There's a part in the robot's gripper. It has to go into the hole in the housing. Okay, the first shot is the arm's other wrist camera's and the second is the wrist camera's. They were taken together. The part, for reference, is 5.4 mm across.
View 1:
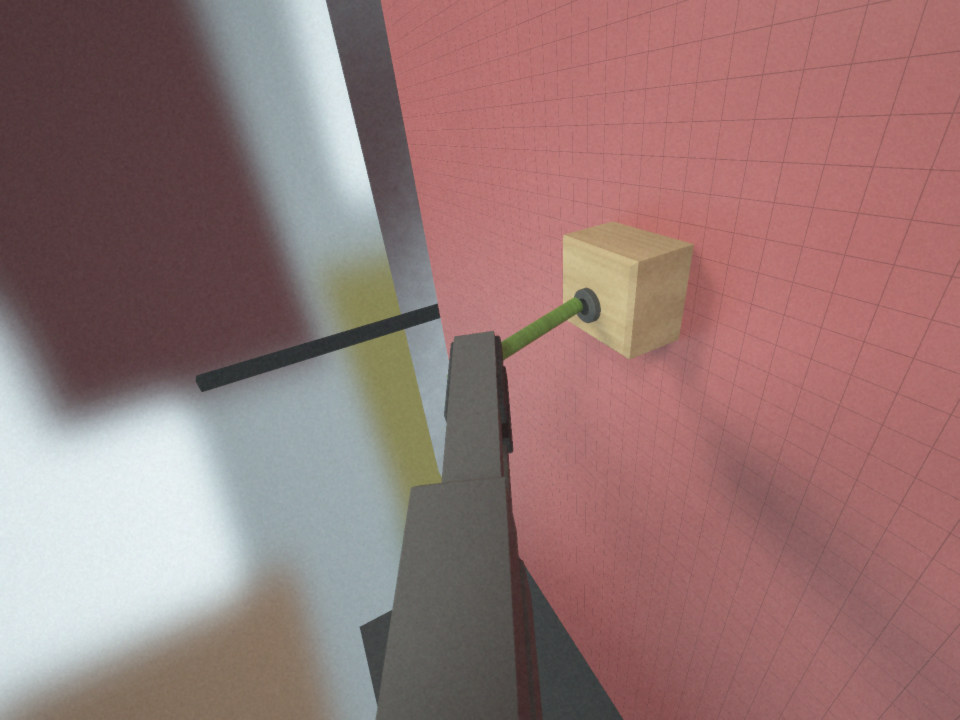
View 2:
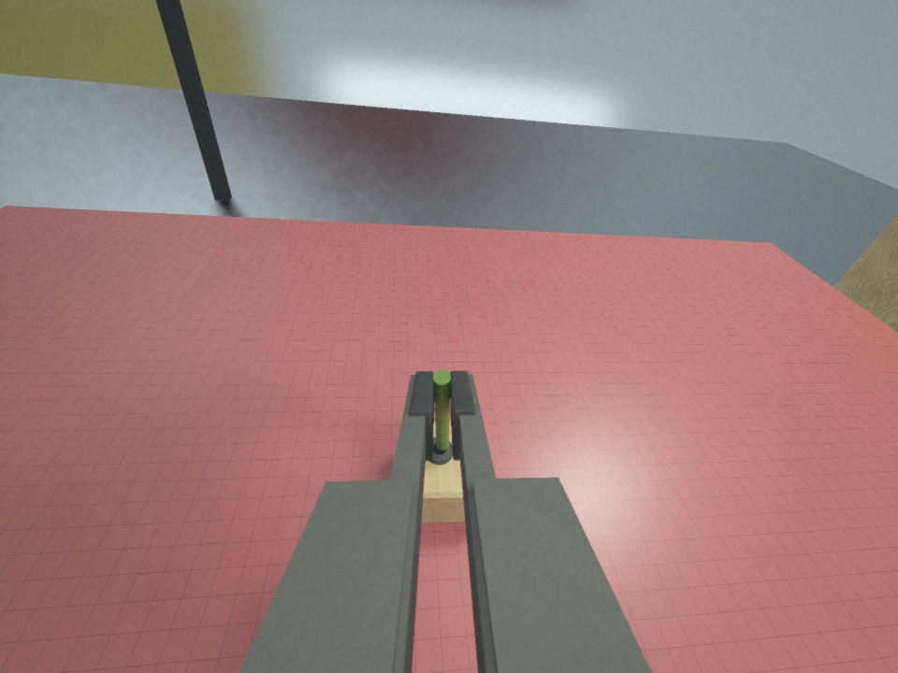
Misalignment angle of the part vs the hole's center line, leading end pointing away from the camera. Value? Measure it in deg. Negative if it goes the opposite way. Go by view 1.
+7
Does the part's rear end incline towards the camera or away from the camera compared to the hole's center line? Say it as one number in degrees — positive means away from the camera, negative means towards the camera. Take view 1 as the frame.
-7
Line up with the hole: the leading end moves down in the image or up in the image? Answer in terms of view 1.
Down
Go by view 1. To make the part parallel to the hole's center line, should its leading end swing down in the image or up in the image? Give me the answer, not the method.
Down
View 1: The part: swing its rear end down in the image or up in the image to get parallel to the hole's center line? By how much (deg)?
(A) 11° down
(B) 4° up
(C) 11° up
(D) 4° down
C
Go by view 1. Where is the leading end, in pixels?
[576, 304]
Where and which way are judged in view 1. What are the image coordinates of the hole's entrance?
[583, 306]
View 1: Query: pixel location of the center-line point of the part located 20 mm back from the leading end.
[533, 331]
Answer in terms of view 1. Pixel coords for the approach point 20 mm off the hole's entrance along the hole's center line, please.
[532, 324]
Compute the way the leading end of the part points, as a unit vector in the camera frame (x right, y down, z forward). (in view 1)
[0.78, -0.48, 0.40]
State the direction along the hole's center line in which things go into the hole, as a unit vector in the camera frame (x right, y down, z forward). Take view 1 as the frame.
[0.89, -0.32, 0.31]
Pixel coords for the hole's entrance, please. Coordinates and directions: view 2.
[439, 448]
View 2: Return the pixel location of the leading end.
[442, 444]
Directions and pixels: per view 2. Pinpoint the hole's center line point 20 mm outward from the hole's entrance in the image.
[443, 418]
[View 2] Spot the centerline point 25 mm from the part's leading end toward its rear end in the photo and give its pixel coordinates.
[442, 416]
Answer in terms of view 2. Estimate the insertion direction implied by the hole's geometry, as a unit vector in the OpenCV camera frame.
[-0.10, 0.75, 0.66]
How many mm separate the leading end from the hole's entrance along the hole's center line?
2.2 mm
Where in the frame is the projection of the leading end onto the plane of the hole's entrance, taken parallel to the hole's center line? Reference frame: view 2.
[442, 447]
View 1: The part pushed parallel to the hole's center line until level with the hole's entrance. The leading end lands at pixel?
[582, 302]
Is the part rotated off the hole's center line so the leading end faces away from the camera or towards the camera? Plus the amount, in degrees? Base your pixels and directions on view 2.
12° away
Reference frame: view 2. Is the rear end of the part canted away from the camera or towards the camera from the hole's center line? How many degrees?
12° towards
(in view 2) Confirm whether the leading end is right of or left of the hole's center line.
Right
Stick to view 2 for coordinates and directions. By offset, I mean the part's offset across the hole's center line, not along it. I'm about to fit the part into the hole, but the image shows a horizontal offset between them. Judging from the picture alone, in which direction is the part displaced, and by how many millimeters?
Right, 1.1 mm.
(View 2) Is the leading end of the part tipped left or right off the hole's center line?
Right
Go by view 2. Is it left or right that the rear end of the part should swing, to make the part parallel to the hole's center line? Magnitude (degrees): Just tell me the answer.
4° right
